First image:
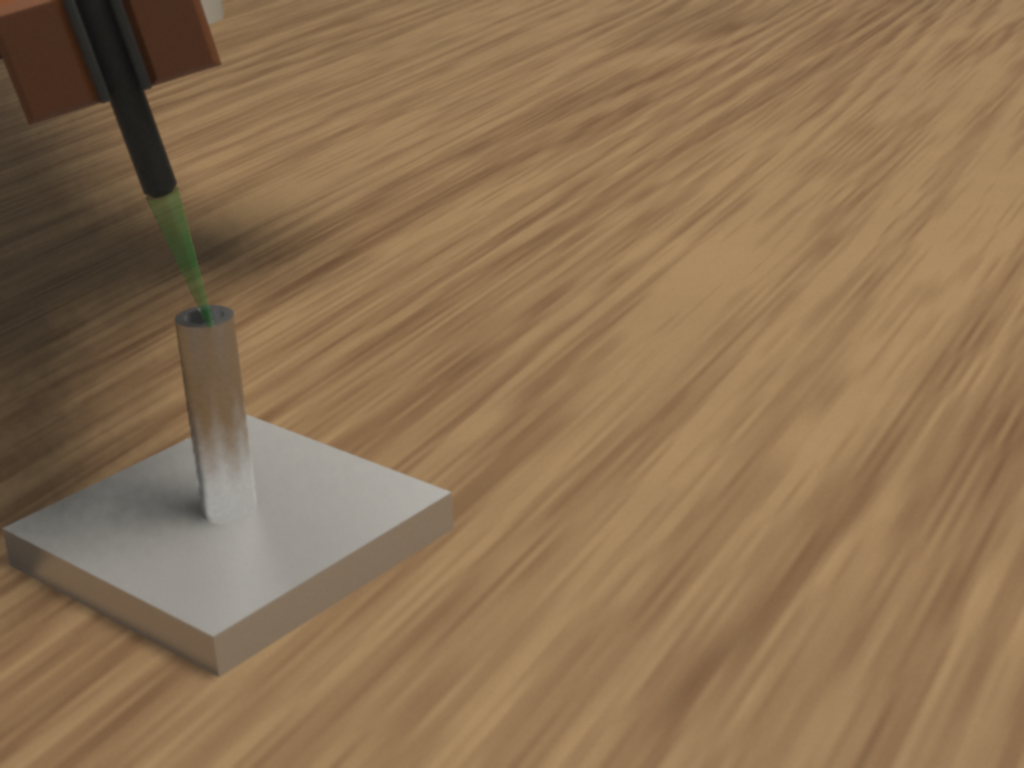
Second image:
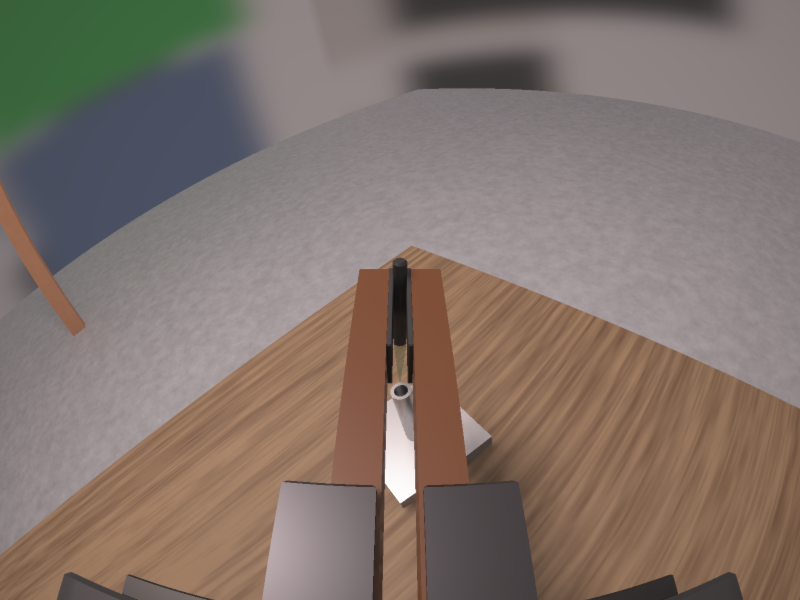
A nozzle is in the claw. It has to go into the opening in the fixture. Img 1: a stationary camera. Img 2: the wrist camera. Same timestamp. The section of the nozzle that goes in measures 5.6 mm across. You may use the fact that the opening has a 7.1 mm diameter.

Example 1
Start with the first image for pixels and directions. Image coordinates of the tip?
[210, 326]
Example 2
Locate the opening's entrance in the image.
[204, 316]
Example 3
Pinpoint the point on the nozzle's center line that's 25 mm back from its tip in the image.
[164, 198]
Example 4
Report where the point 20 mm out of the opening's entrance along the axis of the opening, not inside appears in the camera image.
[190, 210]
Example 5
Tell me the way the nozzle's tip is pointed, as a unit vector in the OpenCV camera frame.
[0.22, 0.85, 0.48]
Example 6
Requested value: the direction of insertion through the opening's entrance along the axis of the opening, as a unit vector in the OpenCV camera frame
[0.03, 0.90, 0.43]
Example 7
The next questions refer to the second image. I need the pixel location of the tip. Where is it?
[400, 381]
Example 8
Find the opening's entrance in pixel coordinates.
[400, 390]
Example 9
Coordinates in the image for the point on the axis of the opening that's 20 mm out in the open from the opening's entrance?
[392, 363]
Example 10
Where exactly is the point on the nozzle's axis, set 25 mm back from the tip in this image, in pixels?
[400, 345]
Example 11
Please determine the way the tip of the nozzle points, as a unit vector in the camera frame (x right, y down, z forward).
[0.00, 0.79, 0.61]
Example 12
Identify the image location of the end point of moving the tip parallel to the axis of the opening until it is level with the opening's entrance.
[400, 381]
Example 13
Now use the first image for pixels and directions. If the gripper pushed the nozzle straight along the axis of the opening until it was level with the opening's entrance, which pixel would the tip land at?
[211, 328]
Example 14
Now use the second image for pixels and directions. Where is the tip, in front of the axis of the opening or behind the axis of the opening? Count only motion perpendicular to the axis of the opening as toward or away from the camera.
Behind
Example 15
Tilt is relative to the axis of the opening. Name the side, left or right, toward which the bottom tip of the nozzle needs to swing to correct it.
right
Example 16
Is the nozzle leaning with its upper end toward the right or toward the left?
Its upper end is leaning toward the right.
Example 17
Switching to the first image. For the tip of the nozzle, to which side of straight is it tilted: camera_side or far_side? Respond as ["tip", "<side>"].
["tip", "far_side"]
